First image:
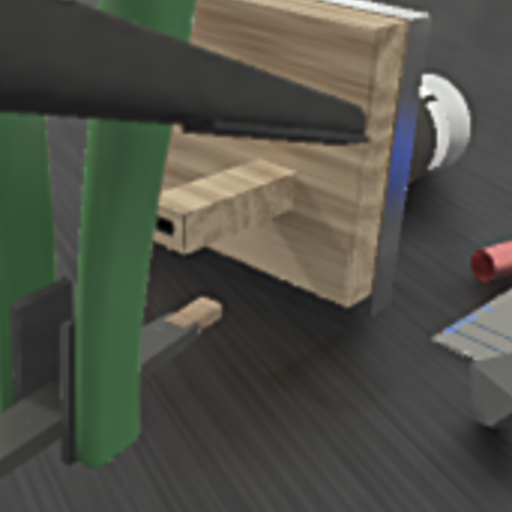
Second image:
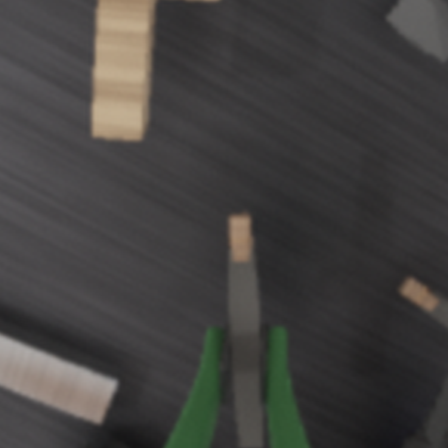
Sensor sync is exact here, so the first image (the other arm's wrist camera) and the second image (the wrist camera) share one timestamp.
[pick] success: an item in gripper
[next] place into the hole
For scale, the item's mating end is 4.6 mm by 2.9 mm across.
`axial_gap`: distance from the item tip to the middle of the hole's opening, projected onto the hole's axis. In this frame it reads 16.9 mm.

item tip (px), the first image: [210, 307]
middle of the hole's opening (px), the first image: [164, 226]
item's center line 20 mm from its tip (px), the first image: [135, 356]
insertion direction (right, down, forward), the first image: [0.62, -0.25, 0.74]
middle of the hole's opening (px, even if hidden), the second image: [120, 133]
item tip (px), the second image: [239, 216]
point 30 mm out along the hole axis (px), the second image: [115, 259]
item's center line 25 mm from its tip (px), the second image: [244, 315]
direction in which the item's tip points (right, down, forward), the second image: [-0.02, -0.91, -0.41]
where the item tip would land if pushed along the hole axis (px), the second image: [246, 143]
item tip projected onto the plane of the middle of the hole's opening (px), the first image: [272, 276]
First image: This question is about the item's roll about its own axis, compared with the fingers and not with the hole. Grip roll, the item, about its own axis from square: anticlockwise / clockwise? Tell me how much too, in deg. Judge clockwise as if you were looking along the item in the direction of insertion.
Unclear from this view: probably between 13° clockwise and 33° anticlockwise. A closer look or another angle would help.
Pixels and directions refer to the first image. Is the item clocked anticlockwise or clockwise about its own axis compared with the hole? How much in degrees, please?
Hard to tell from this view: probably between 40° clockwise and 6° anticlockwise. A closer look or another angle would help.
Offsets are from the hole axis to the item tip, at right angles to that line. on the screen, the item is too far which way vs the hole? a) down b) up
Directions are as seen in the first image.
a
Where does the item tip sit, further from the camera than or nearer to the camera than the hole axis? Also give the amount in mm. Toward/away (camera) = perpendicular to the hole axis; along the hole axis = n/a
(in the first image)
22.0 mm nearer
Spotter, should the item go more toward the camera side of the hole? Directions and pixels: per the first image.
No
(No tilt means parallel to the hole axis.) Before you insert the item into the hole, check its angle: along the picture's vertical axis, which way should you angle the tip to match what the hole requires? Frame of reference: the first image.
Down
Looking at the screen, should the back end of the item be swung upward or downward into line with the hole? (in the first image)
upward
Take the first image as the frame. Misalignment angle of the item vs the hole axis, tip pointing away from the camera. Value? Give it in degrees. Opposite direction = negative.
6
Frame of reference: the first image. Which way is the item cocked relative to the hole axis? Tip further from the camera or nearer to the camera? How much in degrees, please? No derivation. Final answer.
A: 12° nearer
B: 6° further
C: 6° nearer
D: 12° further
B
